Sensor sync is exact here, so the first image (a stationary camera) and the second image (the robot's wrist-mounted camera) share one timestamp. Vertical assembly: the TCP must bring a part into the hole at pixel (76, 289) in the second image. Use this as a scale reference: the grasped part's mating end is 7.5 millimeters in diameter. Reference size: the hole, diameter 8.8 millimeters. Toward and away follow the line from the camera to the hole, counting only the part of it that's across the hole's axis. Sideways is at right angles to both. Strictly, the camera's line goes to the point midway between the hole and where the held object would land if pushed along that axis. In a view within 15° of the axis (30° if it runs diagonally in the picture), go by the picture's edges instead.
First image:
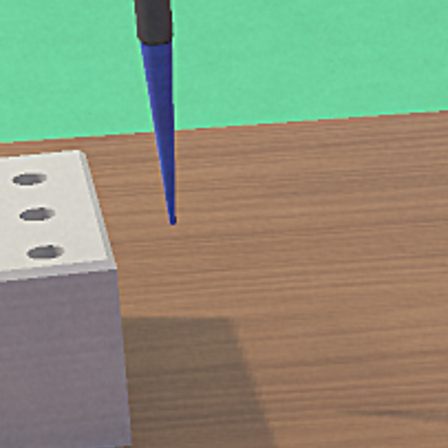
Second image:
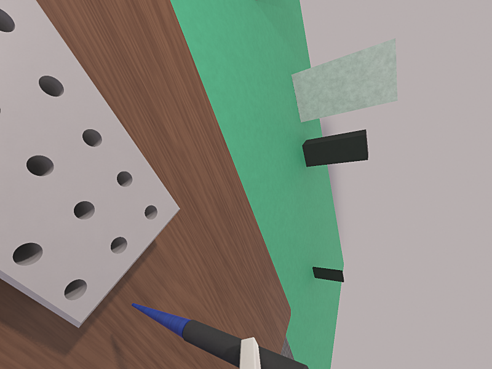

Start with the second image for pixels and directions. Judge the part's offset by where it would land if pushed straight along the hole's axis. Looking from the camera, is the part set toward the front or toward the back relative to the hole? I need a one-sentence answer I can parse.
It is set toward the back.
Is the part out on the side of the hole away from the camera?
Yes
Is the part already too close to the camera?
No
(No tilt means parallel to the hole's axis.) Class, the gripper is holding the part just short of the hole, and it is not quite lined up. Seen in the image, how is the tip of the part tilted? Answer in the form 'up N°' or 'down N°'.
up 2°
